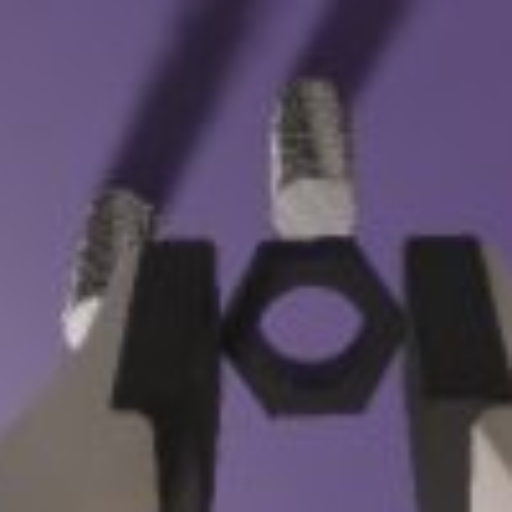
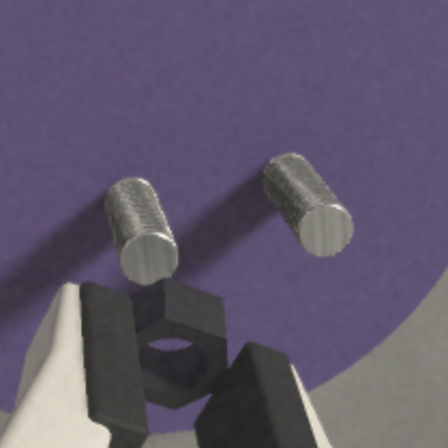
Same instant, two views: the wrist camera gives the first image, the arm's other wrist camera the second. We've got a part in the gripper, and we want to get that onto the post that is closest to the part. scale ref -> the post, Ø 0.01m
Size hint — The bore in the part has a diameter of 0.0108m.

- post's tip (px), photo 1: (313, 213)
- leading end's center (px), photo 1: (310, 311)
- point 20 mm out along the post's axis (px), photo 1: (315, 313)
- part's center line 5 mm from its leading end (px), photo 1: (311, 327)
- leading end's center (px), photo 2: (169, 323)
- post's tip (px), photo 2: (149, 259)
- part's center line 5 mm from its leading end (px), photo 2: (170, 348)
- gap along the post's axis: 20.2 mm
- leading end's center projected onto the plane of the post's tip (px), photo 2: (151, 263)
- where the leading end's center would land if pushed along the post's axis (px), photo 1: (308, 209)

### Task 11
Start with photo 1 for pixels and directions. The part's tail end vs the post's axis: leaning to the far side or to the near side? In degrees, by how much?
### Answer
16.2° to the near side

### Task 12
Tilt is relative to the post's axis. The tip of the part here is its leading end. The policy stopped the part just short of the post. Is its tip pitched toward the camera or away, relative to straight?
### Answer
Its tip is pitched away from the camera.
